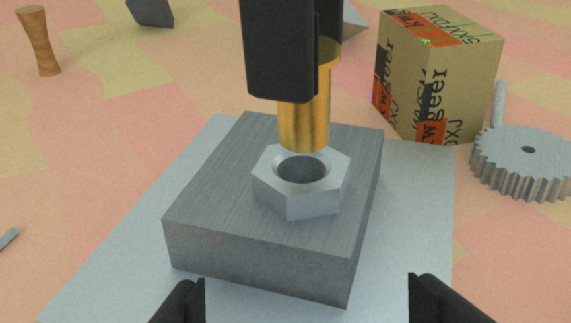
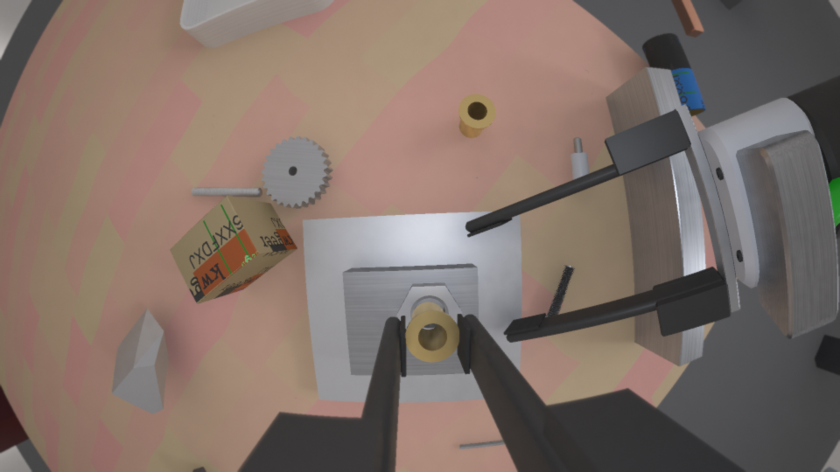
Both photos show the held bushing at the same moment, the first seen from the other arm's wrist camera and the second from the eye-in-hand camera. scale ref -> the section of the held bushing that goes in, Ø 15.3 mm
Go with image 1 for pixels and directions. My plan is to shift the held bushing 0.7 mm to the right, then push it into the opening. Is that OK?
No. That move goes the wrong way. Tilt the held bushing's tail end 3.1° away from the viewer, pivoting on its tip. Move the held bushing 0.7 mm to the left. Then guide it straight in.

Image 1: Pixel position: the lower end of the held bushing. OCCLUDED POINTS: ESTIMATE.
(304, 138)

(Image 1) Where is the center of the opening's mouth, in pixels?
(301, 165)

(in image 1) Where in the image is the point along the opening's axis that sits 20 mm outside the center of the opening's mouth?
(301, 109)

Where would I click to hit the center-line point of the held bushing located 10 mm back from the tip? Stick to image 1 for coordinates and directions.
(303, 110)

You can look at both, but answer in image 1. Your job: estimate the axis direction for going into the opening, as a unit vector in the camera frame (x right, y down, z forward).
[0.02, 0.82, 0.57]

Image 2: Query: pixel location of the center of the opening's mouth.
(429, 314)

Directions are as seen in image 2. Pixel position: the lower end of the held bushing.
(428, 318)

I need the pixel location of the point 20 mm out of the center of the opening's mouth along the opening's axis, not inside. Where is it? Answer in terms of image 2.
(429, 325)

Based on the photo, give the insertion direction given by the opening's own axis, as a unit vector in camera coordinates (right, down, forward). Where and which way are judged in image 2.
[0.04, -0.01, 1.00]

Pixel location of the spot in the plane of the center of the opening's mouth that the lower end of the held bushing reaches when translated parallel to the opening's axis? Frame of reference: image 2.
(428, 313)

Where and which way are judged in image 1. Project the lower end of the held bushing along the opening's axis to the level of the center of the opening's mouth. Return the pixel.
(303, 164)

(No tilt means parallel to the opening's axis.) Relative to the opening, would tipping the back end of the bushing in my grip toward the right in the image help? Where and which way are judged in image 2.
No

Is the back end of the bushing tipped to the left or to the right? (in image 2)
right
